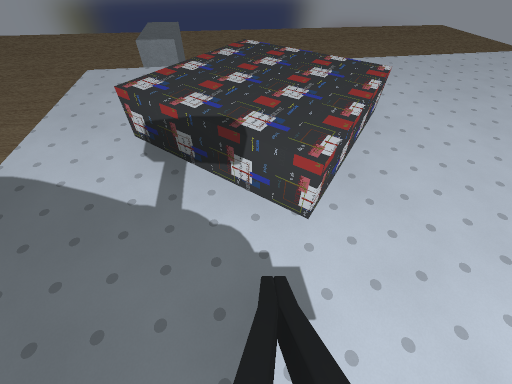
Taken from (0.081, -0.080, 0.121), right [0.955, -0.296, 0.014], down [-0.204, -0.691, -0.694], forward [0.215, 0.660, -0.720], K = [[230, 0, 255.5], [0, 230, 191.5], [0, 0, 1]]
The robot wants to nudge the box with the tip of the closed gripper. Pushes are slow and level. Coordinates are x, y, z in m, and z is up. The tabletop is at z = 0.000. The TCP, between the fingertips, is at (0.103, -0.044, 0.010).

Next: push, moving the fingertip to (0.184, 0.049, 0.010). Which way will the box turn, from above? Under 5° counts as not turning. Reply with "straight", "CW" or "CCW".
CCW
